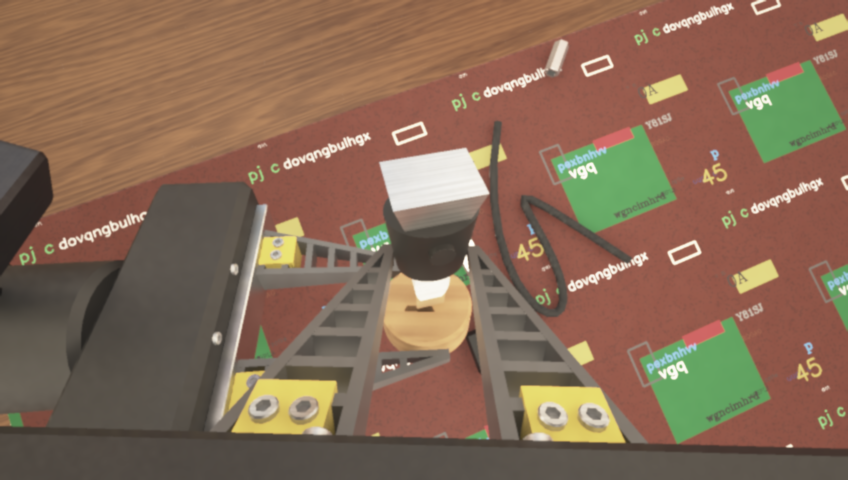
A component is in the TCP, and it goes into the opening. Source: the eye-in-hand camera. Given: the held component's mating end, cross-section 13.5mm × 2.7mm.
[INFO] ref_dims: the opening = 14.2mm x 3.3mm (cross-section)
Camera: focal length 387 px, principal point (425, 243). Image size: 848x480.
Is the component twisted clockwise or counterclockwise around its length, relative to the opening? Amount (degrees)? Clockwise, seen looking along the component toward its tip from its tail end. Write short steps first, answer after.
Across its tip, its midline runs from (417, 306) to (442, 300)
Matched to the opening, that would run from (416, 303) to (442, 303)
So it's rolled about 16° counterclockwise
Answer: 16 degrees counterclockwise
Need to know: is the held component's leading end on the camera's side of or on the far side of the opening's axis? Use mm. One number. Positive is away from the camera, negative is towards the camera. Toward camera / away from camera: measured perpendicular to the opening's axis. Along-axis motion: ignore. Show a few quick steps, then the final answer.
Tip at (429, 303), opening at (419, 308)
Gap along the axis ≈ 0.2 mm
Pushed straight in, it lands at (429, 303)
Its miss has a component of 5.1 px away from the camera
Scale that way ≈ 1.87 px/mm
Offset = 5.1 / 1.87 = 2.7 mm
Answer: 2.7
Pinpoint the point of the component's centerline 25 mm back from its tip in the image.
(430, 273)
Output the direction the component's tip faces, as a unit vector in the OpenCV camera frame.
[0.00, 0.62, 0.78]
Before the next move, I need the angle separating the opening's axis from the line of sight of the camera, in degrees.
29
